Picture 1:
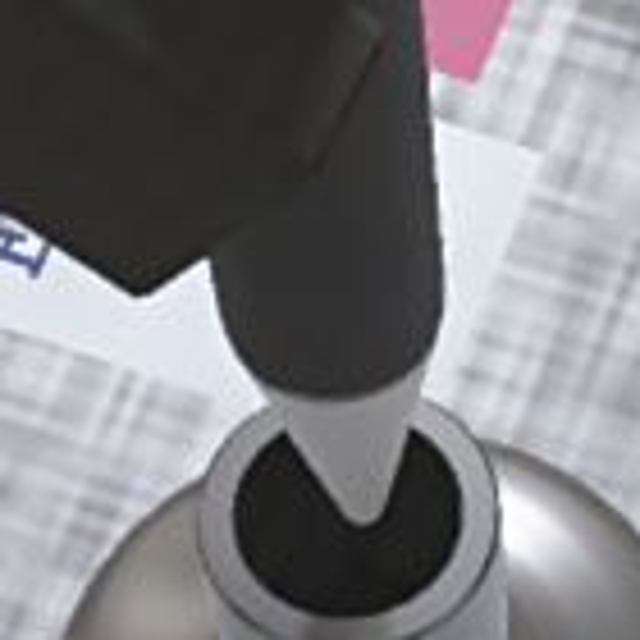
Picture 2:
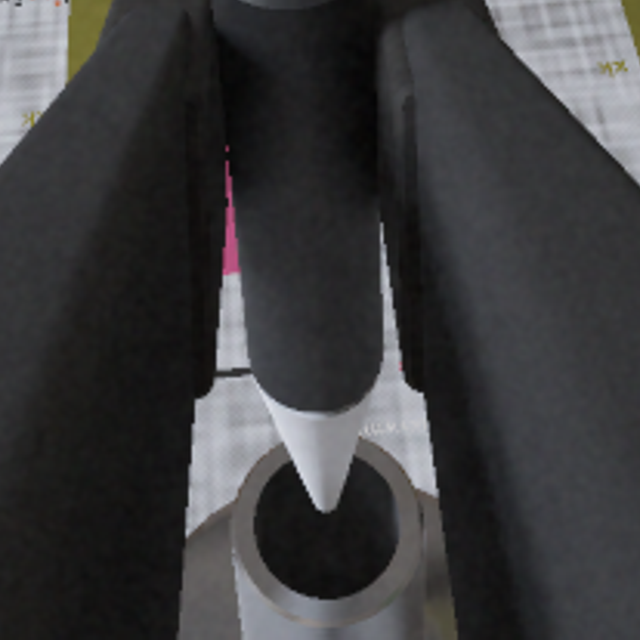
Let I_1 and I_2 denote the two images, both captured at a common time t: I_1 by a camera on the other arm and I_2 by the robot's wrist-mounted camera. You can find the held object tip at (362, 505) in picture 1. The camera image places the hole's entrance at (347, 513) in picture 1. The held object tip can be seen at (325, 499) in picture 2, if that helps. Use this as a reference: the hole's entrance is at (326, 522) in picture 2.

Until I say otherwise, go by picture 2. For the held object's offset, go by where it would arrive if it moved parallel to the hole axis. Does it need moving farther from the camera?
No.

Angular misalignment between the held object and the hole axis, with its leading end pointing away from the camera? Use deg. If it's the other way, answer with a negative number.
0.4
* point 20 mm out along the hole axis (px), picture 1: (322, 340)
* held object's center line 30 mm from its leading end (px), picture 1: (321, 225)
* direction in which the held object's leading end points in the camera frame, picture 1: [0.02, 0.38, 0.93]
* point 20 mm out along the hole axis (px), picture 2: (318, 393)
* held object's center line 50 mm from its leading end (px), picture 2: (301, 138)
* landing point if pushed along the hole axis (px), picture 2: (326, 510)
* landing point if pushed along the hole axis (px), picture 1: (364, 520)
